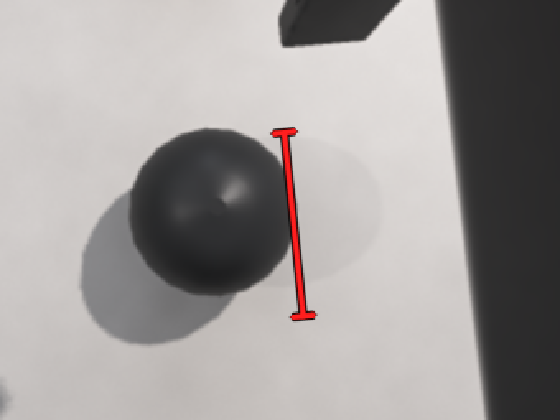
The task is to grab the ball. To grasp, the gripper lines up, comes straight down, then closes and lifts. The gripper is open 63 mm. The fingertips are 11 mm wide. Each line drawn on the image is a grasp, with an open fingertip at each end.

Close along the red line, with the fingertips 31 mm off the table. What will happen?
A finger catches its edge, and pushes it aside.
